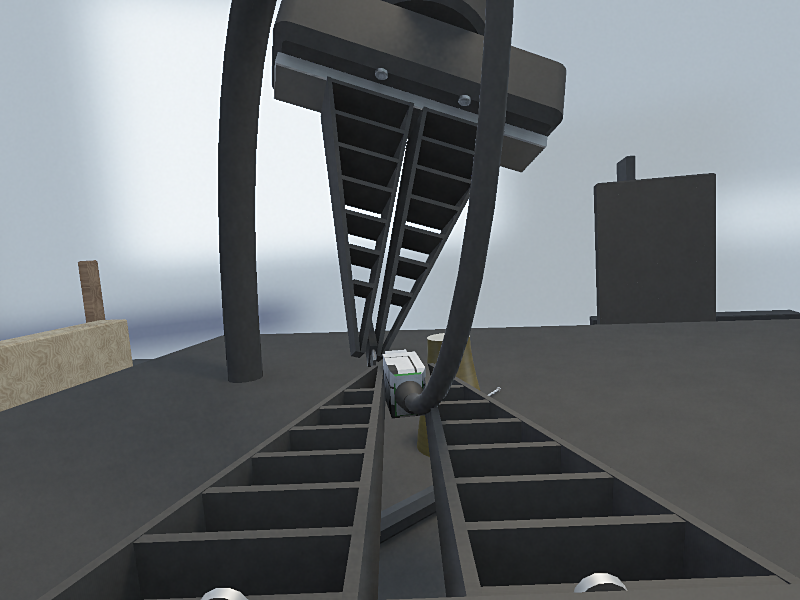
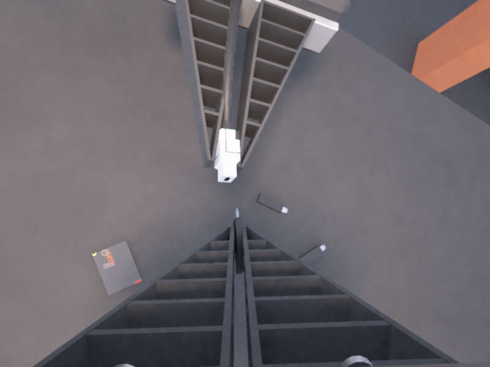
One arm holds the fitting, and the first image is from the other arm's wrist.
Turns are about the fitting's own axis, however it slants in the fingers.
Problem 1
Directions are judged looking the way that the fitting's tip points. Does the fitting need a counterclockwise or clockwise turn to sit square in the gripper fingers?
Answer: Counterclockwise
